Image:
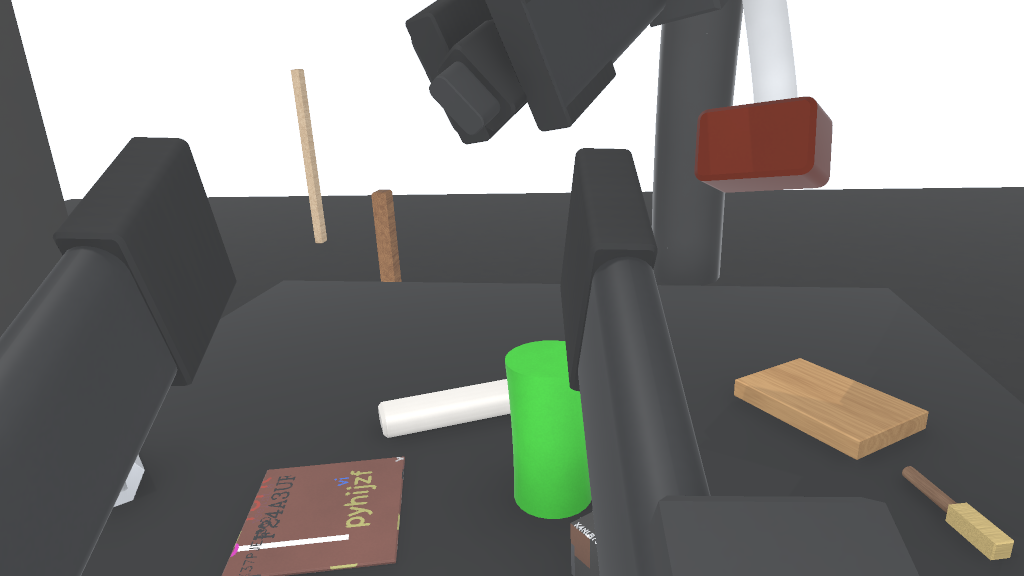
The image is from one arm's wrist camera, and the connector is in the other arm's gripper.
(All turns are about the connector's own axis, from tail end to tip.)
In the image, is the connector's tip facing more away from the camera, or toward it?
Toward

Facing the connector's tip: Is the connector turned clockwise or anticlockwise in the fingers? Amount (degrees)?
26° anticlockwise
